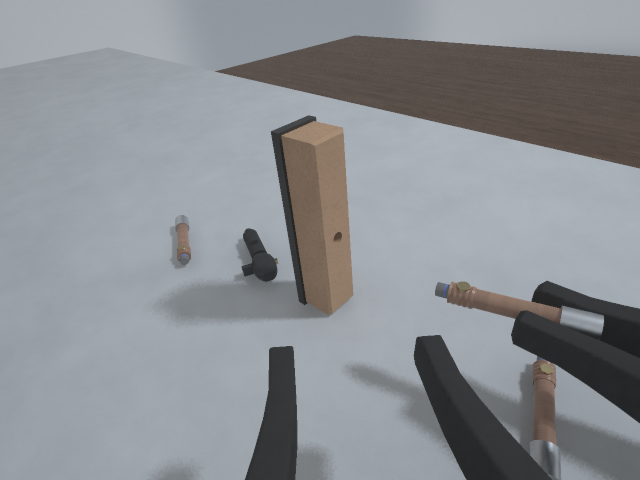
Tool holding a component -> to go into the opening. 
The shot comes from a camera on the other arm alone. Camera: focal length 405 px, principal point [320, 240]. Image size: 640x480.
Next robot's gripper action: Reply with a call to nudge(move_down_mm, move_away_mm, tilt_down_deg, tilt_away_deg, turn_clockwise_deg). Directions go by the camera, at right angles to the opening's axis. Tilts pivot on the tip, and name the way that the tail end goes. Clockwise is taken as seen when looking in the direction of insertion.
nudge(-2.7, 2.3, 11, -9, 0)
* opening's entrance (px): [337, 238]
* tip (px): [436, 288]
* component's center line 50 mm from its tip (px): [569, 321]
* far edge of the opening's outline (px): [341, 239]
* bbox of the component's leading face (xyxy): [434, 281, 438, 295]
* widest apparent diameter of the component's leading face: 14 px
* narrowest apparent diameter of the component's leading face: 3 px
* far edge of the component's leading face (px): [437, 289]
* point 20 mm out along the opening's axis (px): [368, 251]
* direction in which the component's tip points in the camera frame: [-0.87, -0.19, 0.46]
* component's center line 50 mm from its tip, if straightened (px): [561, 345]
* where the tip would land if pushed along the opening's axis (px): [333, 241]
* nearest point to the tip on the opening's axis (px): [441, 283]
